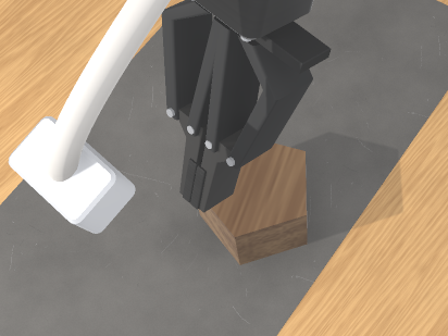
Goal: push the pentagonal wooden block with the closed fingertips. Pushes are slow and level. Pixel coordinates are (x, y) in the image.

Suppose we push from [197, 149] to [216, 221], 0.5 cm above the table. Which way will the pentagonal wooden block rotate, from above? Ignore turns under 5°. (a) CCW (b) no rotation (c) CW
a
